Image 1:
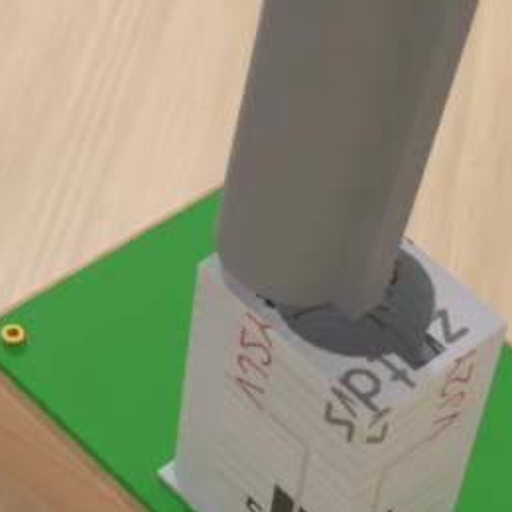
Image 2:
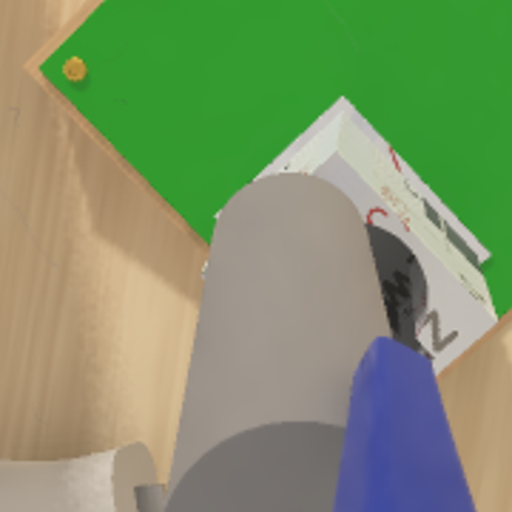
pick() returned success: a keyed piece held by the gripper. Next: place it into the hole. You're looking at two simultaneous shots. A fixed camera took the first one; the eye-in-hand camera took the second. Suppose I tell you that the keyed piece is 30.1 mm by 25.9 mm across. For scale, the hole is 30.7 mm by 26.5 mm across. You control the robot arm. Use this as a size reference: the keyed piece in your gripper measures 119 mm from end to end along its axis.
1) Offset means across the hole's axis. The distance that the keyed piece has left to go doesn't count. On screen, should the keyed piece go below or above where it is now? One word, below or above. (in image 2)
below

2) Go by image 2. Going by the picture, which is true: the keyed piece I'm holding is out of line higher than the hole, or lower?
higher

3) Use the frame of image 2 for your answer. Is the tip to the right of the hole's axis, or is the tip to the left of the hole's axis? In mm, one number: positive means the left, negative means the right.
10

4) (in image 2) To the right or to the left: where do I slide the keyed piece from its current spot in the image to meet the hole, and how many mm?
To the right, 10 mm

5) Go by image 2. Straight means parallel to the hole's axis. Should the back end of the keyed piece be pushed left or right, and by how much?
Left, 3°

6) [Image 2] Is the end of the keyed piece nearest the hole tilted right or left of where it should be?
left

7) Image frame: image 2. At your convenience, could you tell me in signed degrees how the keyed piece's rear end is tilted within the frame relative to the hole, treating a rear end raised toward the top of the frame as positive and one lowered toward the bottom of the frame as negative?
-2°

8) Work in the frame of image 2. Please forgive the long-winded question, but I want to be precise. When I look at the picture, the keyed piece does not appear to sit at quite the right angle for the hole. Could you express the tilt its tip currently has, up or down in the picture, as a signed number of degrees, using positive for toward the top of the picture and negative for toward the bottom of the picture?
+2°
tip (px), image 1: (294, 242)
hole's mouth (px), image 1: (354, 293)
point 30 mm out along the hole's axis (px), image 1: (382, 158)
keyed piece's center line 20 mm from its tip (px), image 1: (316, 156)
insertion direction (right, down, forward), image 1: [-0.16, 0.58, 0.80]
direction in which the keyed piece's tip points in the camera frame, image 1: [-0.21, 0.55, 0.81]
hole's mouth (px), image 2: (348, 299)
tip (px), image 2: (289, 249)
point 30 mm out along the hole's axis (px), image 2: (345, 346)
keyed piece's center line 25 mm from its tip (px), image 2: (290, 288)
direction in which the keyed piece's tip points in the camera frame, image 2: [0.03, -0.30, 0.95]
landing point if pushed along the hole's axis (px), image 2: (290, 248)
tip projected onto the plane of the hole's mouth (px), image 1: (293, 248)

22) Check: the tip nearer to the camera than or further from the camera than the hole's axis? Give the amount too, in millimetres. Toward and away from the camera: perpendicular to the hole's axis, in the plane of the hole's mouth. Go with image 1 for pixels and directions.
7 mm further

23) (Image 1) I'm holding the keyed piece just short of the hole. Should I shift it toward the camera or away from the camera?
I should shift it toward the camera.

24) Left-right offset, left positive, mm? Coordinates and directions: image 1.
11 mm

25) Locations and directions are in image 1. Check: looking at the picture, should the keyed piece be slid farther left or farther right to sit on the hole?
Farther right
